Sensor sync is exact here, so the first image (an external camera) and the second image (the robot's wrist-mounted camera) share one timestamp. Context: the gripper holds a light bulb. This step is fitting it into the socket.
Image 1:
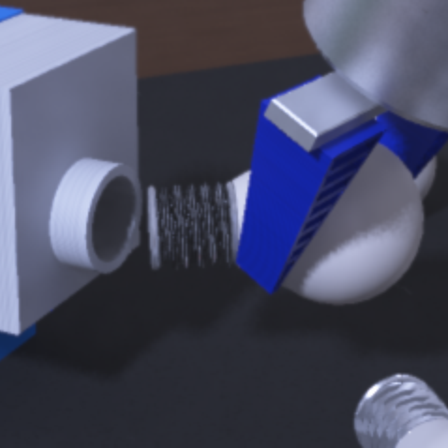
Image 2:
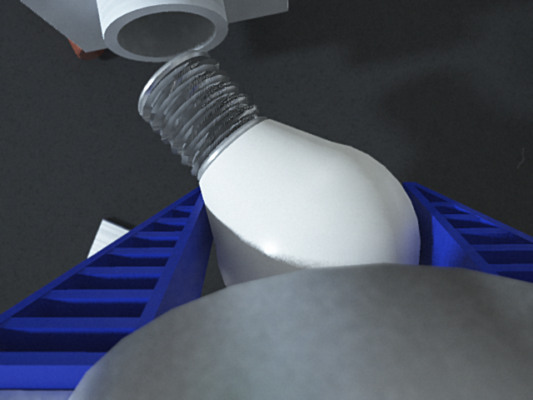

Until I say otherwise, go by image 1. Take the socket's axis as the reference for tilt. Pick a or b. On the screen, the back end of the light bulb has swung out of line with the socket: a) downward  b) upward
b
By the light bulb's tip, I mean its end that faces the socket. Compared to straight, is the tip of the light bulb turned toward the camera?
Yes
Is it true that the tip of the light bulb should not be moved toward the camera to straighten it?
Yes
